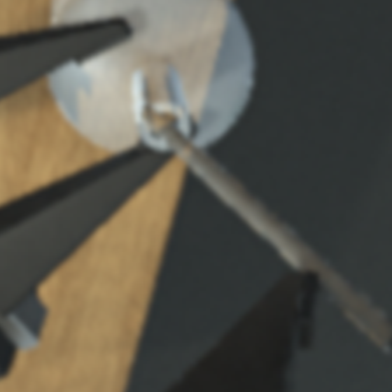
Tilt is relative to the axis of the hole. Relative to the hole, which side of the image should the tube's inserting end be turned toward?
Right
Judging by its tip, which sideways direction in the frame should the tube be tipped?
Right
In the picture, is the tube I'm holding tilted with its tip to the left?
Yes
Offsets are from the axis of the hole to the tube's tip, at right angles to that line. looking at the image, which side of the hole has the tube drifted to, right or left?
left
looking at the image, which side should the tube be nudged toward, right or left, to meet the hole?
right
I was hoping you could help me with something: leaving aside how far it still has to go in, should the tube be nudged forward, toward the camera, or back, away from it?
back
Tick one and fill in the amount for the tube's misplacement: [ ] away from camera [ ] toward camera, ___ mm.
Toward camera, 6.5 mm
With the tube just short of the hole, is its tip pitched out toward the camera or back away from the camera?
Out toward the camera
